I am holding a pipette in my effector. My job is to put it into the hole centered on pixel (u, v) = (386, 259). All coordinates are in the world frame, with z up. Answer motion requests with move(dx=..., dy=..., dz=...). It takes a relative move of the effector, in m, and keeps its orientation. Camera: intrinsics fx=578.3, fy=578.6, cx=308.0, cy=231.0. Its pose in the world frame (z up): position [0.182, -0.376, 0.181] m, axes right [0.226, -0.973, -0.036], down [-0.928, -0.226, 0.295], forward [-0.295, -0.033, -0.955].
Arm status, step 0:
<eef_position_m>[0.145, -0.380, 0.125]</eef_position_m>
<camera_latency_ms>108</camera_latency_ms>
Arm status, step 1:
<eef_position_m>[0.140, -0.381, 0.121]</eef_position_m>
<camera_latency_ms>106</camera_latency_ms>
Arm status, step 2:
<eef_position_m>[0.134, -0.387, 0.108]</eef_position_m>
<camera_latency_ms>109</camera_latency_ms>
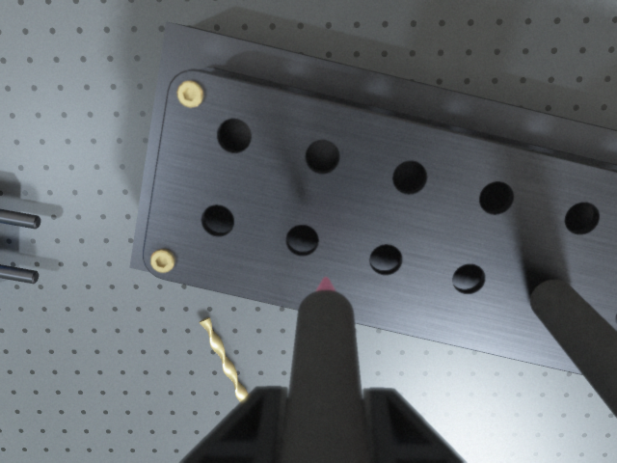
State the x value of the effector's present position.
0.134 m
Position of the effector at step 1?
[0.140, -0.381, 0.121]
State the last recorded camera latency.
109 ms
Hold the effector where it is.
move(dx=0.000, dy=0.000, dz=0.000)
